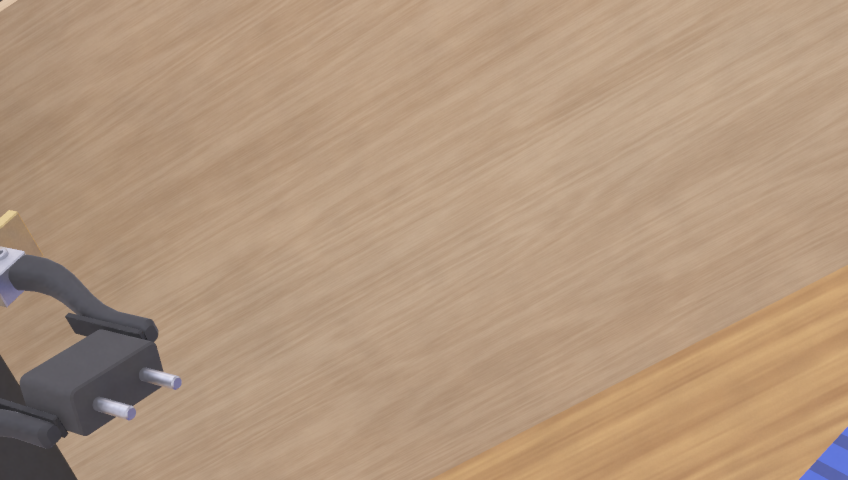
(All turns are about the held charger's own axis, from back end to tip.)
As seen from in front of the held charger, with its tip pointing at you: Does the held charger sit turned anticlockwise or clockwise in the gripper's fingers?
Clockwise

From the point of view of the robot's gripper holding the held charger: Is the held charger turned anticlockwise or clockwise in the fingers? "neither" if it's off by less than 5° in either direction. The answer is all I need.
Anticlockwise

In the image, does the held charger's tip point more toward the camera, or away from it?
Toward
